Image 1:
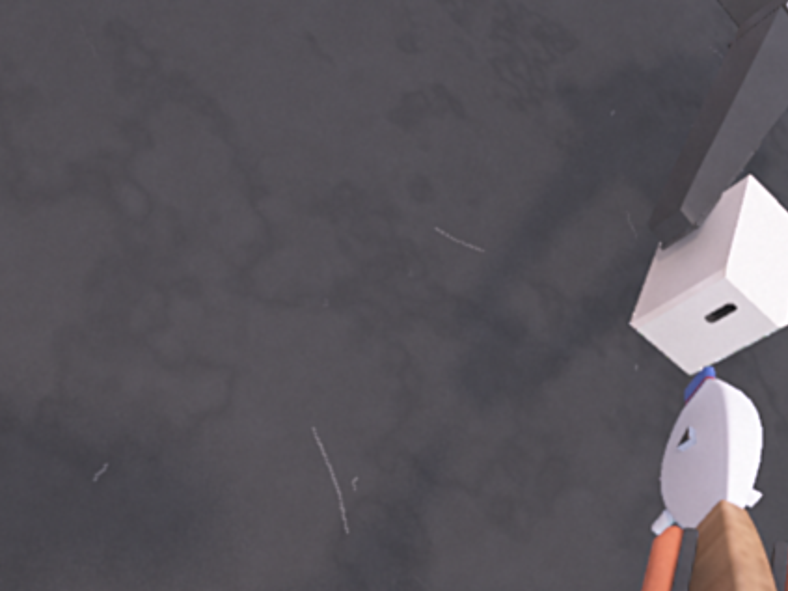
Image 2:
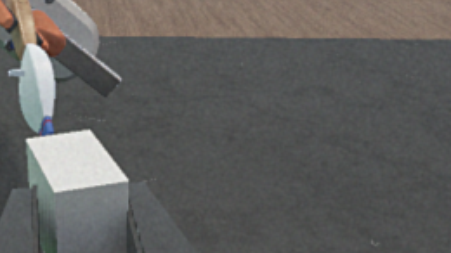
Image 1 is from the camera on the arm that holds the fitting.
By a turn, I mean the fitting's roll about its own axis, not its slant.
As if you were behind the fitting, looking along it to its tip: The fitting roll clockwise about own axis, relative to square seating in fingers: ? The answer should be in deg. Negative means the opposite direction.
+29
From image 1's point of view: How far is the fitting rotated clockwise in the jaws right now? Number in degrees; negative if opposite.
+29
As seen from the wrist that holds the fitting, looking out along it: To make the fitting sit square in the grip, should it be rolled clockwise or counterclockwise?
counterclockwise
